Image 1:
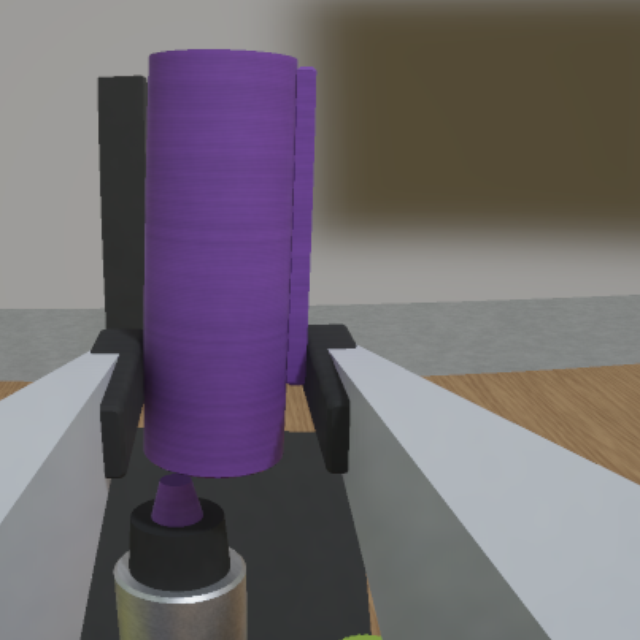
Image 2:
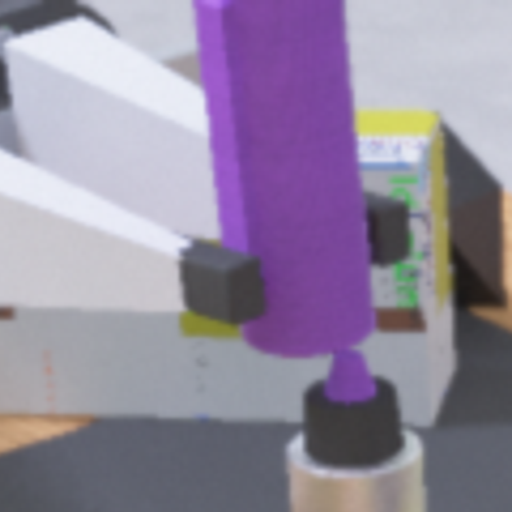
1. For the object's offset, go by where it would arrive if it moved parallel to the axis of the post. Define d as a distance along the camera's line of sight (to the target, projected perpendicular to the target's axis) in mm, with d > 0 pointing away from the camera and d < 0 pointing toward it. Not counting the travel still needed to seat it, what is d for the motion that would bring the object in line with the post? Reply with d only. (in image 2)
2

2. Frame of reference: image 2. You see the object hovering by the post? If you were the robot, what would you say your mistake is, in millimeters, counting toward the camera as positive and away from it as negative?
+2 mm

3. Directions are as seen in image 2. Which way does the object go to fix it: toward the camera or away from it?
Away from the camera, 2 mm.

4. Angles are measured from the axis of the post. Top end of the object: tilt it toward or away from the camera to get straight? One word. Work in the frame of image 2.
away

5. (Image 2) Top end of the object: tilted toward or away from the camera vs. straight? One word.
toward

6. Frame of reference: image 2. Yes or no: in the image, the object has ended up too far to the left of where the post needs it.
Yes

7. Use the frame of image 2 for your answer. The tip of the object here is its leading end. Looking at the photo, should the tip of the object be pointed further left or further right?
It should be pointed further left.

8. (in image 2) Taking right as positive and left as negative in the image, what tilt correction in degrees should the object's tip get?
-2°

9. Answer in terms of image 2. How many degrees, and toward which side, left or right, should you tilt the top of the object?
2 degrees, right
